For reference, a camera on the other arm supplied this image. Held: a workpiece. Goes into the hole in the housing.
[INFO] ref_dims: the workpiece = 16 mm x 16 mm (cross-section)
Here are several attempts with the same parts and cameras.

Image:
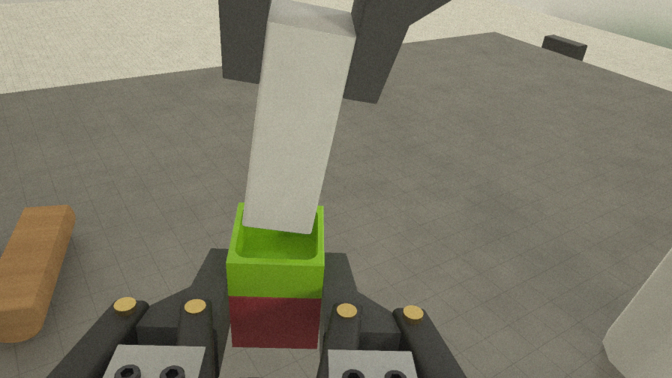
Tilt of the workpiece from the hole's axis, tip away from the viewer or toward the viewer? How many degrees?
0°
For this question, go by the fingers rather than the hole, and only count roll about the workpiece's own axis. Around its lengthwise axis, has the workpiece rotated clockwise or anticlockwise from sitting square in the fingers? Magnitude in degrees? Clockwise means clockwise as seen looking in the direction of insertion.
0°
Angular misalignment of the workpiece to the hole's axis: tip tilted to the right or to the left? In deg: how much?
left, 7°
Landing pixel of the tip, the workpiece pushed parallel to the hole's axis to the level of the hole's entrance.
(278, 237)
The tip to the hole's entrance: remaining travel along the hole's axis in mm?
9 mm

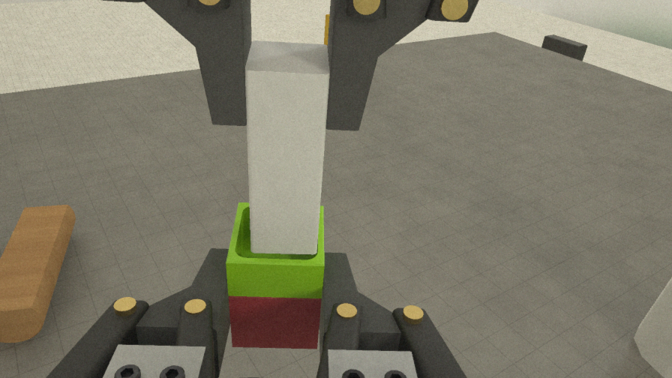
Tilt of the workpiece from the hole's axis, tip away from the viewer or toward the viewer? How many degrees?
0°
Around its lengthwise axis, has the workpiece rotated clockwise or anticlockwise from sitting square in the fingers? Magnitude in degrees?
0°
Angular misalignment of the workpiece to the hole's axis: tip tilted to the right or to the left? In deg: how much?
0°
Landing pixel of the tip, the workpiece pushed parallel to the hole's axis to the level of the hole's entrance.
(285, 232)
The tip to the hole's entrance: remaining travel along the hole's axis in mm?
0 mm

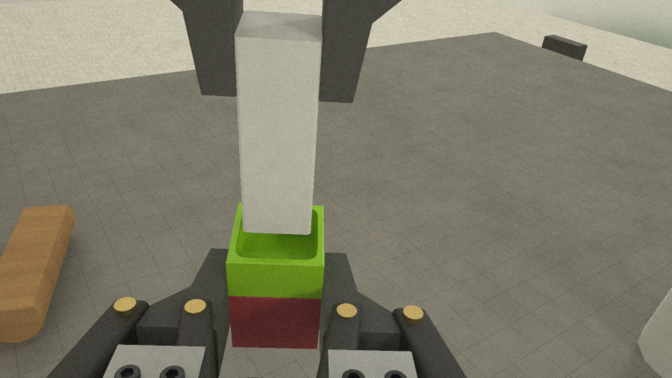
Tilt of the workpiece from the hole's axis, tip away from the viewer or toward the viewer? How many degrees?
0°
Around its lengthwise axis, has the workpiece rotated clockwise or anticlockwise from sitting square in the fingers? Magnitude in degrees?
0°
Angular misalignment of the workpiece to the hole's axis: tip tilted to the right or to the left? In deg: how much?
0°
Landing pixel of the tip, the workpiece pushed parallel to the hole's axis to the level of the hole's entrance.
(278, 231)
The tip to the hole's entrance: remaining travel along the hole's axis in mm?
6 mm

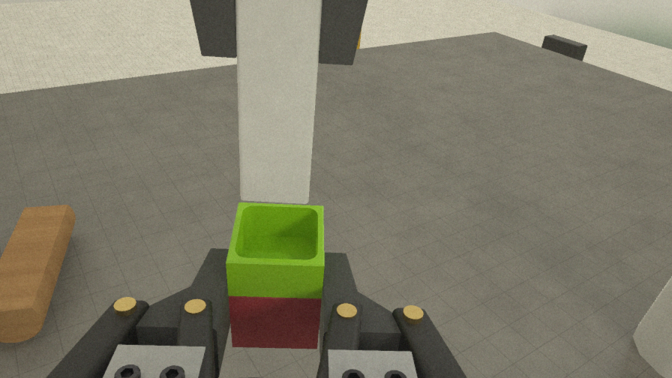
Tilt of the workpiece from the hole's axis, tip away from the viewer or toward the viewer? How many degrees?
toward, 1°
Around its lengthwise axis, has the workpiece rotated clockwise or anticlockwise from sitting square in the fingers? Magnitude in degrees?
0°
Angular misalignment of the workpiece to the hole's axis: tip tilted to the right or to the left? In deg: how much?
left, 1°
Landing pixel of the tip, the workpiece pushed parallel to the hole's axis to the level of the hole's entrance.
(276, 220)
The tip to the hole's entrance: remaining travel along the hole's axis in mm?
12 mm

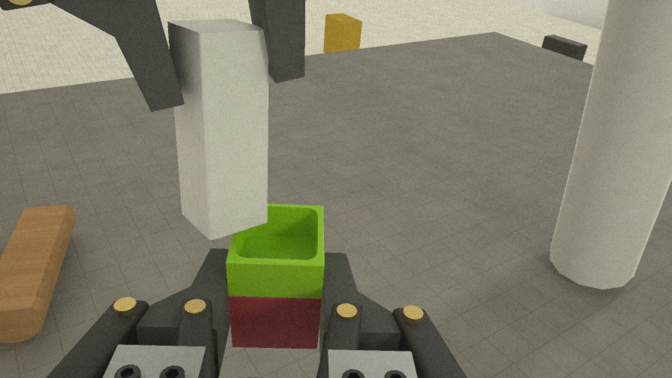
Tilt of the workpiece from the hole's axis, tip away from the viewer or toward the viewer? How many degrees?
toward, 10°
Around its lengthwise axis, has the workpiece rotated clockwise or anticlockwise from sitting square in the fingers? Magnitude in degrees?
anticlockwise, 19°
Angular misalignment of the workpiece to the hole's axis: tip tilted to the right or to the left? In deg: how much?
left, 1°
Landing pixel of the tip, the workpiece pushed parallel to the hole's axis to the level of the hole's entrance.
(225, 226)
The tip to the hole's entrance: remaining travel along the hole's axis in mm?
3 mm

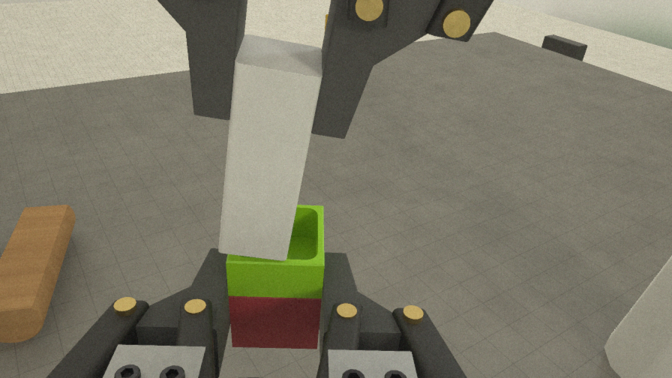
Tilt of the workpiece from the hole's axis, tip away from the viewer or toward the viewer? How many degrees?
0°
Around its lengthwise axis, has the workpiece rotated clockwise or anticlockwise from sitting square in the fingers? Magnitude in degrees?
0°
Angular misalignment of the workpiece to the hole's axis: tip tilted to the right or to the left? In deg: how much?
left, 7°
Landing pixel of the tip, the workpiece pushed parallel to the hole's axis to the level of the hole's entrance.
(255, 240)
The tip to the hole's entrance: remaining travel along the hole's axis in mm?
2 mm

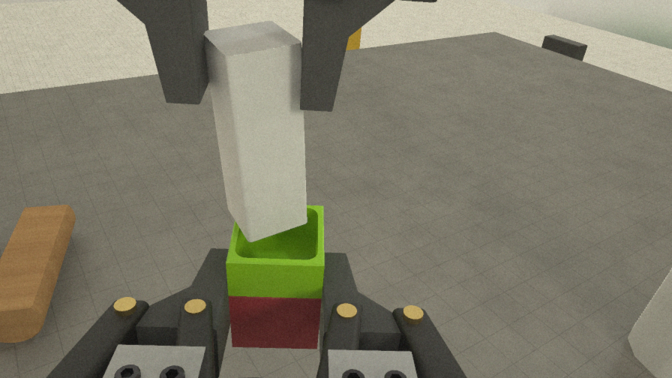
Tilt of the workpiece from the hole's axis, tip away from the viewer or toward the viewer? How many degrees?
0°
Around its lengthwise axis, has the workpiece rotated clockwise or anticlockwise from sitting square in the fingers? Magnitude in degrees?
anticlockwise, 28°
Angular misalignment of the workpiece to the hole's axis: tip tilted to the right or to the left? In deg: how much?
right, 4°
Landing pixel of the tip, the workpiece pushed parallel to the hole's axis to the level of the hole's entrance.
(266, 221)
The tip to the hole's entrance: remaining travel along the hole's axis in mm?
2 mm

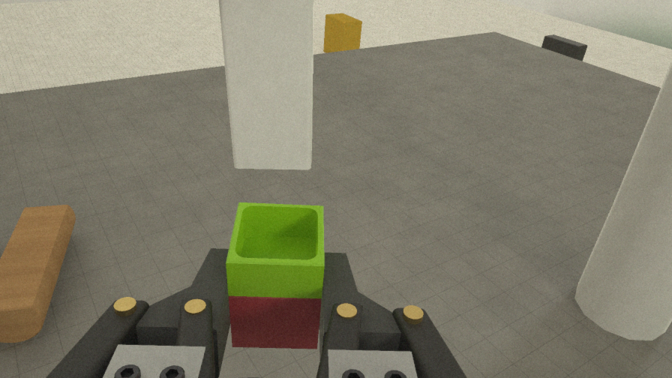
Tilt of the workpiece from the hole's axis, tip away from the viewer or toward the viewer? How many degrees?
toward, 2°
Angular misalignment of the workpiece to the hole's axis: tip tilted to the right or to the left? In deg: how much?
right, 2°
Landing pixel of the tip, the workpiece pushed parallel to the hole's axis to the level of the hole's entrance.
(274, 239)
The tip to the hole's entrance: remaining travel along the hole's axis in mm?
26 mm
